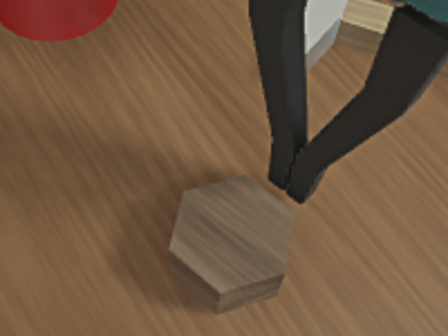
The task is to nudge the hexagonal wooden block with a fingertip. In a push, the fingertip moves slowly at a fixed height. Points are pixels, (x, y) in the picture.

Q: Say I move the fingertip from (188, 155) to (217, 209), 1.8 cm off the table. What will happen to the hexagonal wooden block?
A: It slides along with almost no turn.

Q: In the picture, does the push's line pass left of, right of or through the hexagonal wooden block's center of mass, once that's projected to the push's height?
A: Through it

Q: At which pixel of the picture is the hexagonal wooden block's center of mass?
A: (230, 245)

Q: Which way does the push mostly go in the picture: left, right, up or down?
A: down
